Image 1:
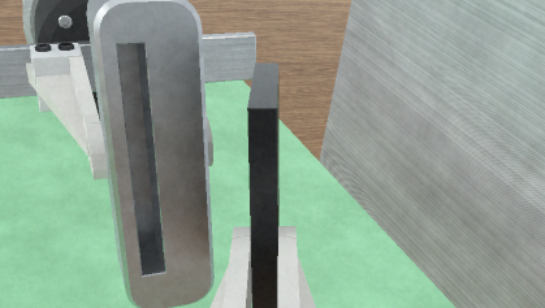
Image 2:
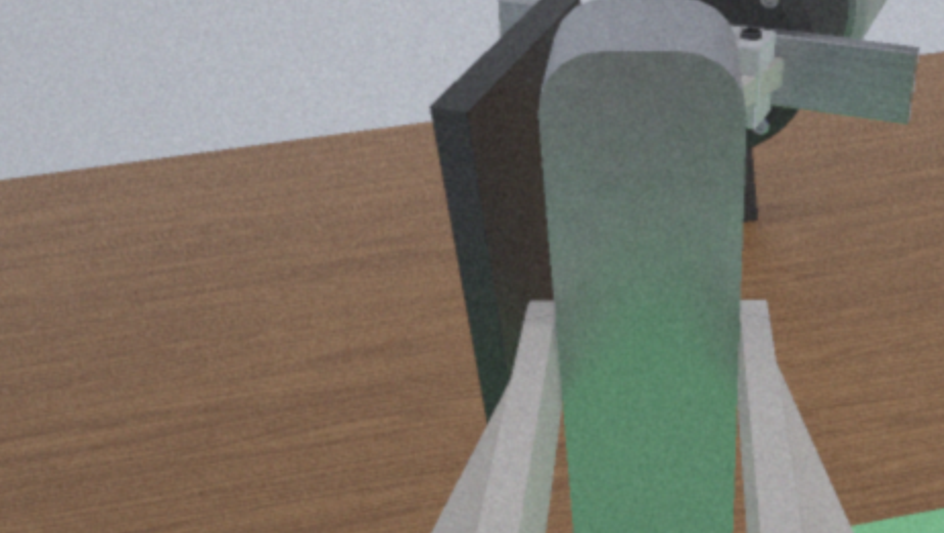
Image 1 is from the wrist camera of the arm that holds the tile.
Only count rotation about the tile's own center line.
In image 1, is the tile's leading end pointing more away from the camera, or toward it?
away
